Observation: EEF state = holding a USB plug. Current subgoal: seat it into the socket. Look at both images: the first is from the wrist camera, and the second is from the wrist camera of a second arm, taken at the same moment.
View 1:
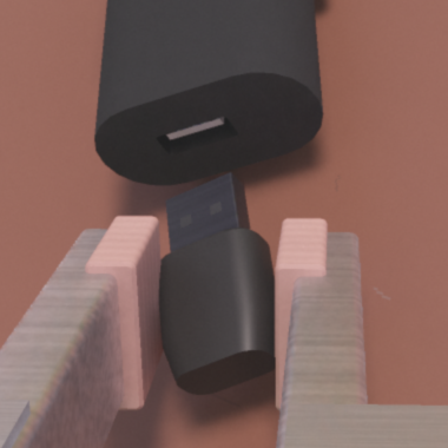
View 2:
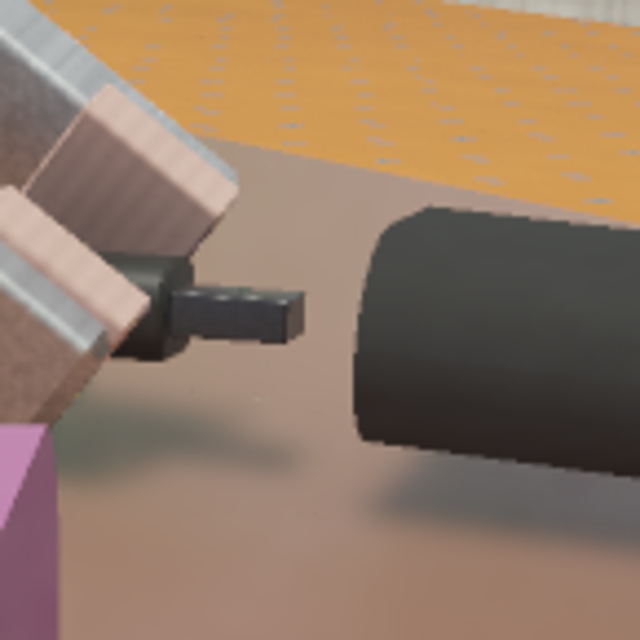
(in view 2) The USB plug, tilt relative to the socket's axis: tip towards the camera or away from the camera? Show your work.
Tip at x=296, y=318
10 mm back along its center line: x=198, y=310
If it were straight, that would be at x=201, y=306
The difference has a component of 2.5 px towards the camera
At about 2.65 px/mm, that's 2.5 / 2.65 = 0.9 mm
Its back end leans asin(0.9 / 10) = 5° that way, so its tip points away from the camera
Answer: away

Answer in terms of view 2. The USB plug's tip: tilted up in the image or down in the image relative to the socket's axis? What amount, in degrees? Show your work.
Tip at x=296, y=318
10 mm back along its center line: x=198, y=310
If it were straight, that would be at x=201, y=306
The difference has a component of 4.9 px down in the image
At about 9.86 px/mm, that's 4.9 / 9.86 = 0.5 mm
Its back end leans asin(0.5 / 10) = 3° that way, so its tip points up in the image
Answer: up, 3 deg

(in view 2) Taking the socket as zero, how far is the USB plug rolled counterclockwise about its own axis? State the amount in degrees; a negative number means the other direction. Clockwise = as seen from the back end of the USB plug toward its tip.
+4

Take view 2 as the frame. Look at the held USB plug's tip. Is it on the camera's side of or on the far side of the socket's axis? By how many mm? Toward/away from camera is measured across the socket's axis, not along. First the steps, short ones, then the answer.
View 2: tip at x=296, y=318, socket at x=404, y=318
View 1: tip at x=204, y=192, socket at x=197, y=136
Let g be the gap along the axis, d the offset away from view 2's camera, and s the offset downward in view 2
s ≈ 1.3 mm
In view 2 it looks 10.8 mm out along the axis: 0.98 g - 0.2 d = 10.8
In view 1 it looks 1.3 mm across the axis (right is positive): -0.8 d + 0.6 s = 1.3
Solving: g = 10.9 mm, d = -0.6 mm
Answer: camera's side, 0.6 mm

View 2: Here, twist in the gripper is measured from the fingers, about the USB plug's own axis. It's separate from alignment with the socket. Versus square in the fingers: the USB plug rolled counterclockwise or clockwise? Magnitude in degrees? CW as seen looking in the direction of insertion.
counterclockwise, 25 deg
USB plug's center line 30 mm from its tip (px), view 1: x=225, y=361
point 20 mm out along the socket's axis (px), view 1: x=195, y=237
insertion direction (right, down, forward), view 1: [-0.07, -0.81, 0.58]
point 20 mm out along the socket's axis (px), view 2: x=212, y=294
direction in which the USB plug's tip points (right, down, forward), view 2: [0.98, 0.07, -0.17]
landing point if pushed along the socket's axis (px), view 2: x=401, y=331
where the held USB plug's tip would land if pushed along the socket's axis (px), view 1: x=205, y=139

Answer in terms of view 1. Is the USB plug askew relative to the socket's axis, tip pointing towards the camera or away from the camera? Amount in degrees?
away, 1 deg
